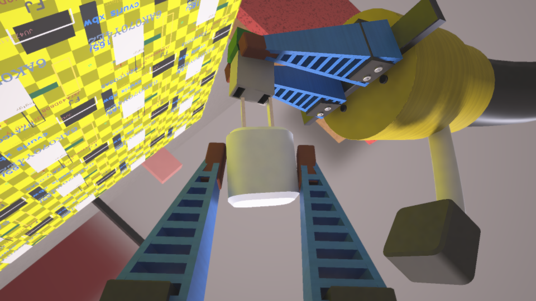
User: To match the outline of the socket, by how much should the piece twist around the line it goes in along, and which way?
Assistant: Clockwise, 18°.
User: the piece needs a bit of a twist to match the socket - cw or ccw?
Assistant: cw
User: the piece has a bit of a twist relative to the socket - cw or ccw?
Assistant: ccw
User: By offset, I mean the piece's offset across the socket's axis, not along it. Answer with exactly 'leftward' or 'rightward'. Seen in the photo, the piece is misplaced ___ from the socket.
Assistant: rightward
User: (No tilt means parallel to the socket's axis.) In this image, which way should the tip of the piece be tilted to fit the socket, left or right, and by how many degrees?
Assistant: Right, 4 degrees
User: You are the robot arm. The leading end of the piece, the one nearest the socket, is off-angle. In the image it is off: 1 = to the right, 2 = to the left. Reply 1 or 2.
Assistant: 2
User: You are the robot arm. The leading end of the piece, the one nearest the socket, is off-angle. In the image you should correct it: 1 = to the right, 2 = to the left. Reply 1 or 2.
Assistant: 1
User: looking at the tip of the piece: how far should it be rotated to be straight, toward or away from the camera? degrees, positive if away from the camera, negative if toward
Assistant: +4°
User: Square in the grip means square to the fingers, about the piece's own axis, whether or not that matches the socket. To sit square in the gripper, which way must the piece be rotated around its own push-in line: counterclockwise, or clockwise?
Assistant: It must be rotated counterclockwise, by 9 degrees.
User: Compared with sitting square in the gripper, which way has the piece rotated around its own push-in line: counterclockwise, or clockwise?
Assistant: It has rotated clockwise, by 9 degrees.
